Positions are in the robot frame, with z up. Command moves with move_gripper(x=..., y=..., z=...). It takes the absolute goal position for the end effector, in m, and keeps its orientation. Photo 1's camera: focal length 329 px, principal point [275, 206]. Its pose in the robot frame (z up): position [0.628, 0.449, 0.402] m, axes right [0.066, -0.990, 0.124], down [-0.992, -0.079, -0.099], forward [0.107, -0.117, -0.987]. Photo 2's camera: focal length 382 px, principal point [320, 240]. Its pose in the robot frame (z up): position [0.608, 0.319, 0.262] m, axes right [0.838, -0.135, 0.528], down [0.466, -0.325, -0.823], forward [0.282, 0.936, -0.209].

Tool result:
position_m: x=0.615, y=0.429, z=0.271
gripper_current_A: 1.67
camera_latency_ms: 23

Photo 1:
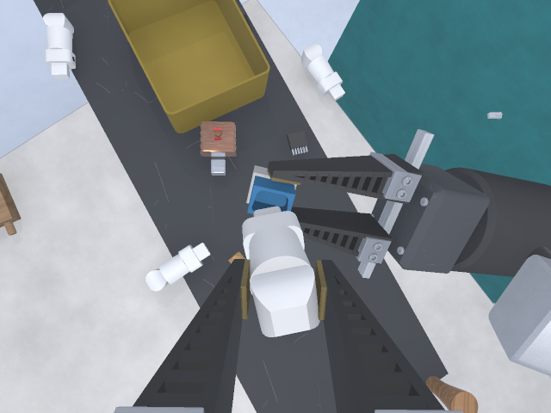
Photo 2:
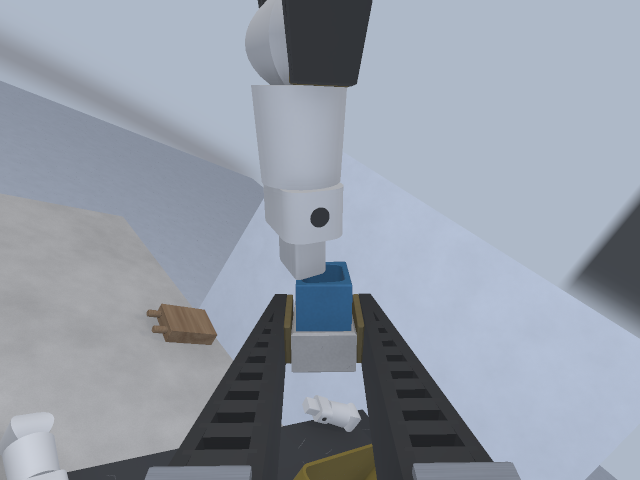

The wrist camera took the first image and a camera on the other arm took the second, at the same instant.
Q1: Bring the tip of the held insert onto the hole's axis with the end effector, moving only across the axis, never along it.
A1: move_gripper(x=0.620, y=0.428, z=0.274)
